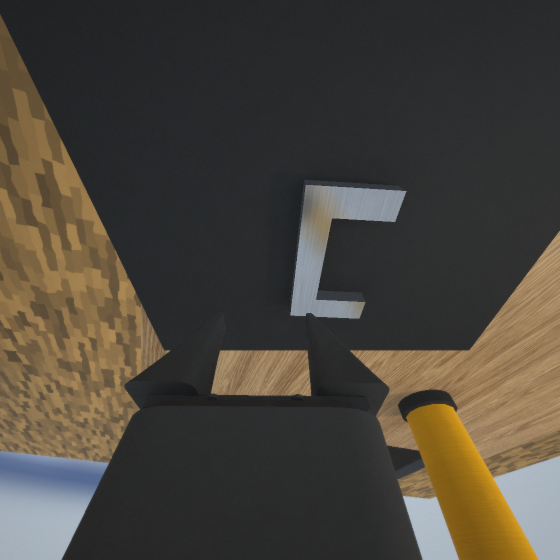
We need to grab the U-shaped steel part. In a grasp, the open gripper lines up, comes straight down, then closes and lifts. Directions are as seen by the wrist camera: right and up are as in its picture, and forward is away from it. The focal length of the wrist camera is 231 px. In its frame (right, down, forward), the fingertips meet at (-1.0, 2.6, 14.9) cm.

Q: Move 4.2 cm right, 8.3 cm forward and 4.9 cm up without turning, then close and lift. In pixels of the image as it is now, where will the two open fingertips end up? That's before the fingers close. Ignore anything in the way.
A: (286, 256) and (338, 257)

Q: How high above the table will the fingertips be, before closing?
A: 0.7 cm

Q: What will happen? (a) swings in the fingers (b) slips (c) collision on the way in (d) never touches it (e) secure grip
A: e
